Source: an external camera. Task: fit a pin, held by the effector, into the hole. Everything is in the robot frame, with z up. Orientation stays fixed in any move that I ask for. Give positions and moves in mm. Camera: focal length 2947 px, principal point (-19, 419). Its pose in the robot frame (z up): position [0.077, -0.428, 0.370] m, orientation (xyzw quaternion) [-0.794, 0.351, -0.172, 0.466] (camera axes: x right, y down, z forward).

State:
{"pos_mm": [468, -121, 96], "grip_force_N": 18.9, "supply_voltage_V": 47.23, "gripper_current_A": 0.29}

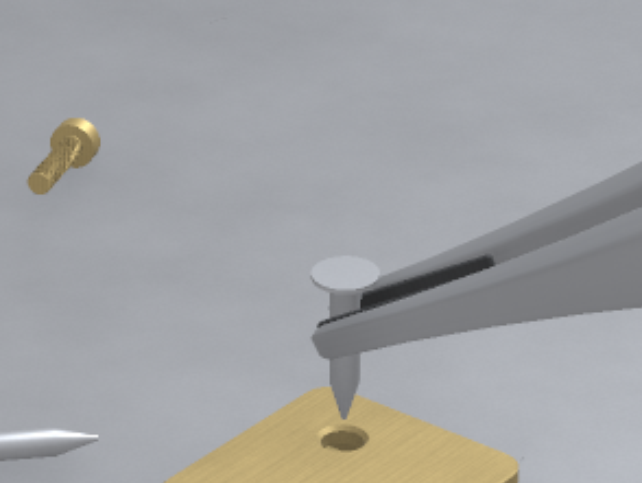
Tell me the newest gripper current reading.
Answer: 0.29 A

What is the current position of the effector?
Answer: [468, -121, 96]
